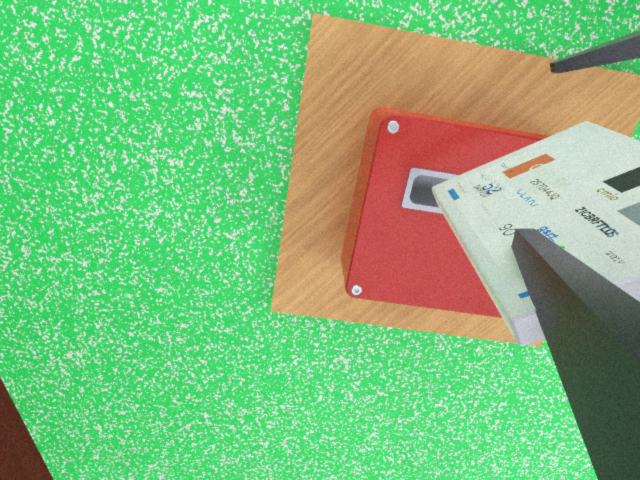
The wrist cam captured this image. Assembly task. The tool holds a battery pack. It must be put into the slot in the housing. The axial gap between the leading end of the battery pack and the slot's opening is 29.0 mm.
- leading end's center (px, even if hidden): [508, 165]

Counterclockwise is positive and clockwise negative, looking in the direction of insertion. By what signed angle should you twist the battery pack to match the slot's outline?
-35.7°

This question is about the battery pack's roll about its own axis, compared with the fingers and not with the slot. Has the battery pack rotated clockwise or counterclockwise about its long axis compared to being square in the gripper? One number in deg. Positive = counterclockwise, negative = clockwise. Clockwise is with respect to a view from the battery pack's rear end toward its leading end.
26.2
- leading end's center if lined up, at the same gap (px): [505, 220]
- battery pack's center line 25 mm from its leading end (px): [537, 188]

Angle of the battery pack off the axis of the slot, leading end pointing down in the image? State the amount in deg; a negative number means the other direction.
-4.8
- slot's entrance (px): [478, 199]
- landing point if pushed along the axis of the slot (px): [479, 150]
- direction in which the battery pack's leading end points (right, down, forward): [0.03, -0.45, 0.89]

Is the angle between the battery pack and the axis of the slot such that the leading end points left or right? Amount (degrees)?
3.1° right

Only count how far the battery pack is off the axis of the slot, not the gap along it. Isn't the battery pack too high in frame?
Yes

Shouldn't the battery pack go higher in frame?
No
